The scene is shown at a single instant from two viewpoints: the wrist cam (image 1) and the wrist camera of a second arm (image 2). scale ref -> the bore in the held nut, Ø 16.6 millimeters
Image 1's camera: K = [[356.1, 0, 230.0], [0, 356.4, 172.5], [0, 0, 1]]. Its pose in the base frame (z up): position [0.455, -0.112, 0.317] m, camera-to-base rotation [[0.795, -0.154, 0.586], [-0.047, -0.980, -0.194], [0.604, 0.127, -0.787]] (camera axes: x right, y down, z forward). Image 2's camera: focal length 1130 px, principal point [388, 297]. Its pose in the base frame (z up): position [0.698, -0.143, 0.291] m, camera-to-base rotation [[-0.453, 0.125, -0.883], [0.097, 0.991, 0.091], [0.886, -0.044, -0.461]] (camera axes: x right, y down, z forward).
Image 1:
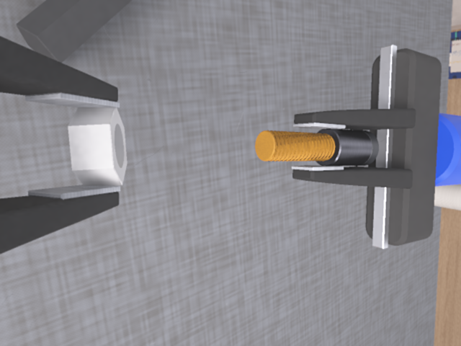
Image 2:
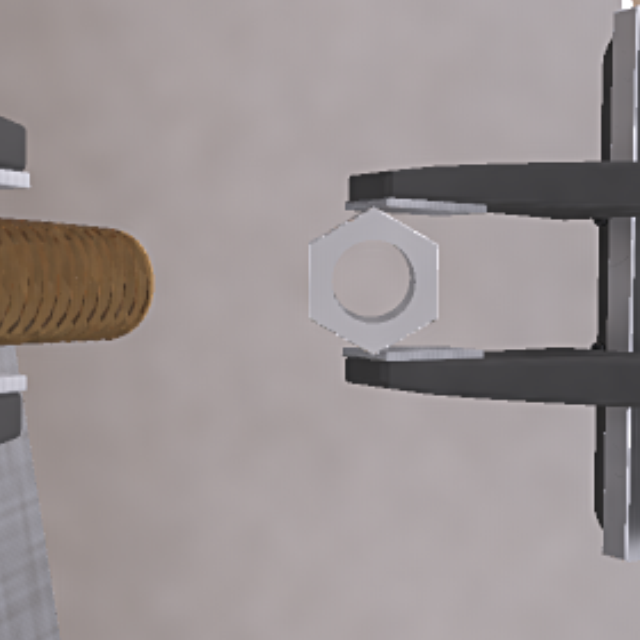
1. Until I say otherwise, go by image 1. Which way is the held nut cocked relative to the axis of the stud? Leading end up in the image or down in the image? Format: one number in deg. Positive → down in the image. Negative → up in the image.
-4
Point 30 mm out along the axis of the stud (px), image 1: [213, 144]
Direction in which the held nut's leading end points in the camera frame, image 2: [0.06, 0.08, -0.99]
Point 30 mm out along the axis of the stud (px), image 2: [228, 286]
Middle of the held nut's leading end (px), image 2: [373, 281]

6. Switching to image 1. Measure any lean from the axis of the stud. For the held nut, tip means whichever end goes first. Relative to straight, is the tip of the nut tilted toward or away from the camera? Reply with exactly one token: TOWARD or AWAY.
TOWARD
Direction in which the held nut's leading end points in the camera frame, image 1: [0.99, -0.06, 0.10]
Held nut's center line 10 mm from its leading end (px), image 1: [91, 147]
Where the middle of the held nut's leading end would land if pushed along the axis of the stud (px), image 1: [270, 148]
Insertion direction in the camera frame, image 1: [0.82, -0.02, 0.57]

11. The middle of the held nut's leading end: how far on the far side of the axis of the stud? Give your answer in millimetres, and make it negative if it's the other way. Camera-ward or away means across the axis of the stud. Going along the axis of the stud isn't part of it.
-5.0

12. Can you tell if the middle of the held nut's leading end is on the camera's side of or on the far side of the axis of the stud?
Camera's side
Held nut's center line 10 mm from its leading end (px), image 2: [371, 278]
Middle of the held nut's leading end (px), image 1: [119, 145]
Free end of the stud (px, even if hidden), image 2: [111, 283]
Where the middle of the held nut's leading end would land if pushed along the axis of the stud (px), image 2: [140, 274]
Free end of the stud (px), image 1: [264, 145]

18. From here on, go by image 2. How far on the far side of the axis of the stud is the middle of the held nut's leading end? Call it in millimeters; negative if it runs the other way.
-5.0

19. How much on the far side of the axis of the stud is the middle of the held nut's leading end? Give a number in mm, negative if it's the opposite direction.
-5.0
